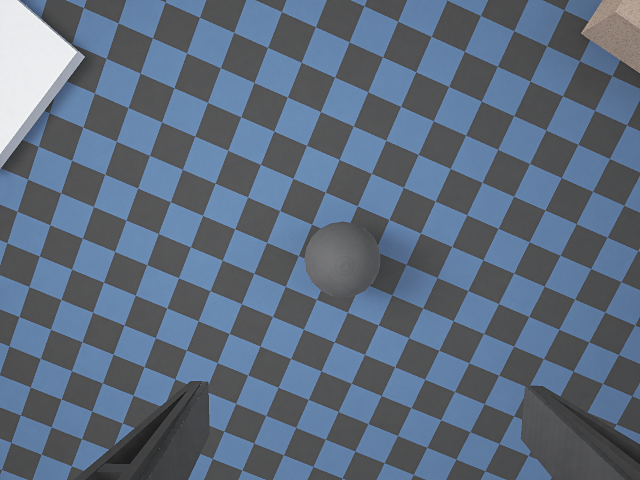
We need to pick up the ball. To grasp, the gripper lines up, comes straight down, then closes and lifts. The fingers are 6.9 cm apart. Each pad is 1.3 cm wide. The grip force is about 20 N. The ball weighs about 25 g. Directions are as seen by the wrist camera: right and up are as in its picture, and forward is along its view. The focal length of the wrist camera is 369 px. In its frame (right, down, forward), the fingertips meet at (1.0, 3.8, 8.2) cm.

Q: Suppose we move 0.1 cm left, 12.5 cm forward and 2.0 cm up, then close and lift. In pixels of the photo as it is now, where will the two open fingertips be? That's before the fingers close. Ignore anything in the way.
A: (273, 270) and (397, 271)

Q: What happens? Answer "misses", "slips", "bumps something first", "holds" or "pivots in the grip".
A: holds
